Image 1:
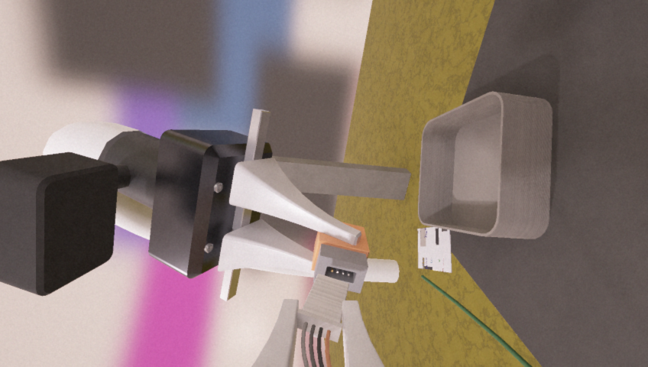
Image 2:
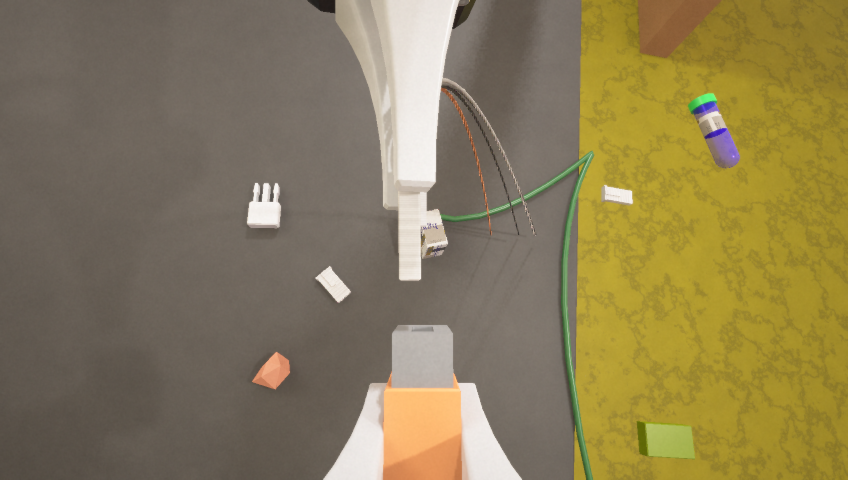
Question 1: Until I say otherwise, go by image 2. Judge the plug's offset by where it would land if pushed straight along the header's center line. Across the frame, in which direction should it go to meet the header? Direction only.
right
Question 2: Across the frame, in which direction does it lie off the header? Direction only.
left
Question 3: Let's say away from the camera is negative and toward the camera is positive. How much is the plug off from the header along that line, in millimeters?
+4 mm
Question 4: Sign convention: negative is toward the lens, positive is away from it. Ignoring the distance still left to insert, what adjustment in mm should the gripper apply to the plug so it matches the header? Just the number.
4
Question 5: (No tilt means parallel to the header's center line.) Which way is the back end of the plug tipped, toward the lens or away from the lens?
Toward the lens
